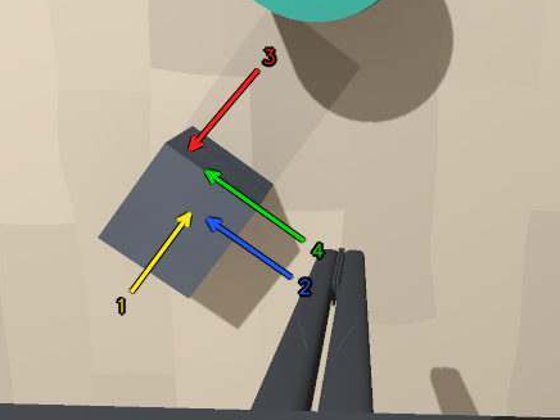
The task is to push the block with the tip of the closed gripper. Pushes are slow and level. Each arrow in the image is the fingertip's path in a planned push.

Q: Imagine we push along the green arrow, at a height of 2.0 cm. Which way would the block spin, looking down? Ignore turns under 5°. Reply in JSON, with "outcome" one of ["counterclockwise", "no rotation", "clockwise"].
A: {"outcome": "counterclockwise"}
